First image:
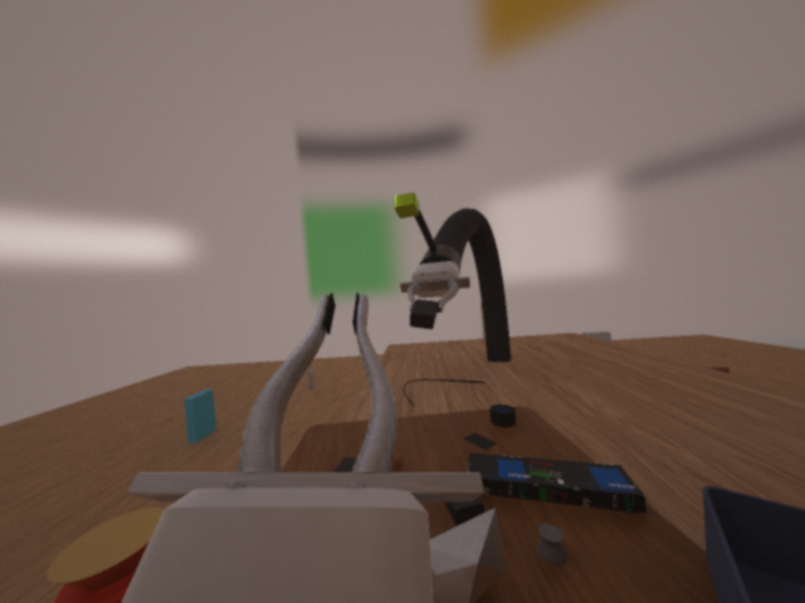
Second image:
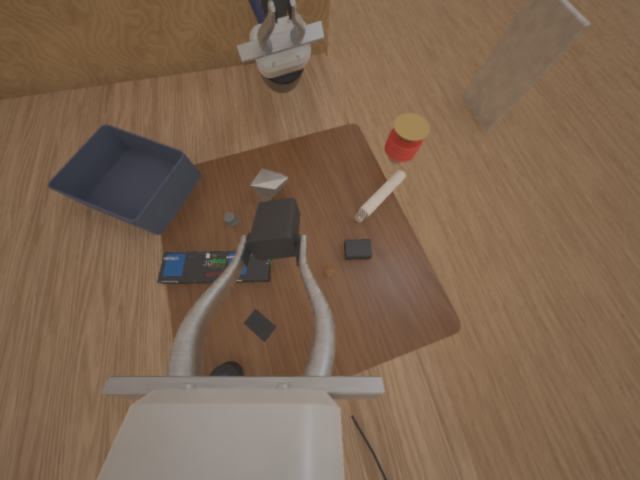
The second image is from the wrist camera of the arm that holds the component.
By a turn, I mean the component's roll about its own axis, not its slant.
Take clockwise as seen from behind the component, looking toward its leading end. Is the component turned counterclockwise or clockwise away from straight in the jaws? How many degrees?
10.8 deg counterclockwise

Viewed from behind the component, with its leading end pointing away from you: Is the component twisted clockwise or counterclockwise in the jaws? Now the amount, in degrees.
10.8 deg counterclockwise

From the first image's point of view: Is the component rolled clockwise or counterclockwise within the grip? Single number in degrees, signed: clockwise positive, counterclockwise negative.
10.8

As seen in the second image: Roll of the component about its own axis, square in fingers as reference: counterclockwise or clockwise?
counterclockwise
